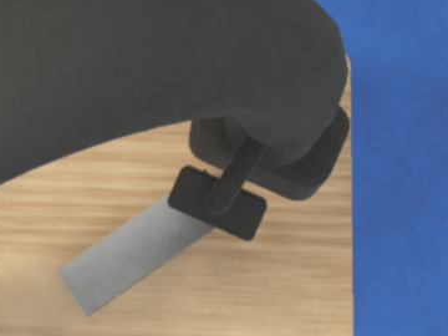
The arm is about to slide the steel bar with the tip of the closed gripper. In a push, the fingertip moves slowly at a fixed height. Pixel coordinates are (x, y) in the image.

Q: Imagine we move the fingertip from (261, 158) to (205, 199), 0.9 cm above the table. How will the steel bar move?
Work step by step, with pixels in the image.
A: In the image, it goes mostly left.
The center of mass is at (146, 242).
The push's line passes through the center of mass.
Pushing left, through the center of mass, slides it with almost no turn.
Answer: It slides along with almost no turn.
